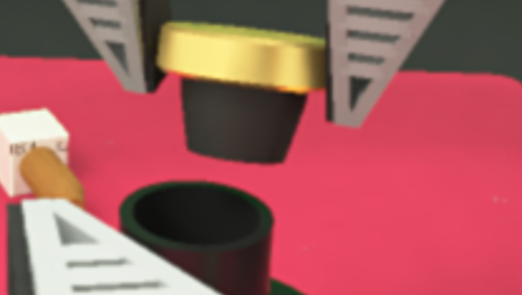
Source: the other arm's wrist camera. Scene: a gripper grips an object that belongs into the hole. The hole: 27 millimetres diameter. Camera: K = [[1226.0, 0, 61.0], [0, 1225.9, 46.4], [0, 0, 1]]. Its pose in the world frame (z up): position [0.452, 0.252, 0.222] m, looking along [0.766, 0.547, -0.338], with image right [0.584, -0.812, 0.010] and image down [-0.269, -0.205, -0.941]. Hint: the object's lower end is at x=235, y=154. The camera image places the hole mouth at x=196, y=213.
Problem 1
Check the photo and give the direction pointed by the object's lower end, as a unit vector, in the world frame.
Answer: [-0.27, -0.07, -0.96]

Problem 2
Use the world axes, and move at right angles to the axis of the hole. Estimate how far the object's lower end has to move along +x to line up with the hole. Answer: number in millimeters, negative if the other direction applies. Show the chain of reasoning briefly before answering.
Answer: Move right ≈ -7.5 mm, along [0.46, -0.89, 0.00]
Move to the far side ≈ -8.1 mm, along [0.89, 0.46, 0.00]
x: -7.5 × 0.46 + -8.1 × 0.89 = -10.7 mm
Final answer: -10.7

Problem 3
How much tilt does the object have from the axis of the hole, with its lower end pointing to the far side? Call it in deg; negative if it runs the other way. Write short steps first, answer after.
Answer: If it were straight, the object would be seen about 66° from end-on
It's seen about 81° from end-on
Its rear end leans 81 - 66 = 15° to the far side, so its lower end points to the near side
Final answer: -15

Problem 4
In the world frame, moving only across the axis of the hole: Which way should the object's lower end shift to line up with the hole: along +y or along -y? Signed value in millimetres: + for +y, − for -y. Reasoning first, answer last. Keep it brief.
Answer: Move right ≈ -7.5 mm, along [0.46, -0.89, 0.00]
Move to the far side ≈ -8.1 mm, along [0.89, 0.46, 0.00]
y: -7.5 × -0.89 + -8.1 × 0.46 = 2.9 mm
Final answer: +2.9

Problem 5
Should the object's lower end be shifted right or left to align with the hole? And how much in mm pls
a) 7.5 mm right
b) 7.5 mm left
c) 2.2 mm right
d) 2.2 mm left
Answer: b

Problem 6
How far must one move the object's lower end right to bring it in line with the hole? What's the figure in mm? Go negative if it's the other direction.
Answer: -7.5

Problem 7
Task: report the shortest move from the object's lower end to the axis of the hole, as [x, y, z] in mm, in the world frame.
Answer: [-10.7, 2.9, 0.0]

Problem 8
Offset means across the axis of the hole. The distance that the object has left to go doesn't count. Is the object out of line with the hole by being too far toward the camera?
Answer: No

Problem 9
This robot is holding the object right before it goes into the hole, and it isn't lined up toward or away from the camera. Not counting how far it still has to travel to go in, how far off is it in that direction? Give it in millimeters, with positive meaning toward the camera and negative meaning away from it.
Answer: -8.1 mm

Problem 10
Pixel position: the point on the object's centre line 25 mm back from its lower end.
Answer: x=249, y=38

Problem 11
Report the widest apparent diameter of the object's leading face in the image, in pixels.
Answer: 99 px

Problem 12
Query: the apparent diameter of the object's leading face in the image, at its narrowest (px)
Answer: 15 px

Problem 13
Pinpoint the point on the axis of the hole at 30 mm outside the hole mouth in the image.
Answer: x=203, y=80

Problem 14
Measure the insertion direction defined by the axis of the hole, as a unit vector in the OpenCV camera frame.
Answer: [-0.01, 0.94, 0.34]

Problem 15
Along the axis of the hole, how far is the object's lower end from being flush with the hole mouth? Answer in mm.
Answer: 10.5 mm

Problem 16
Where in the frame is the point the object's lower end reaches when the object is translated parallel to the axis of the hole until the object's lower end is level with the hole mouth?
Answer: x=232, y=199
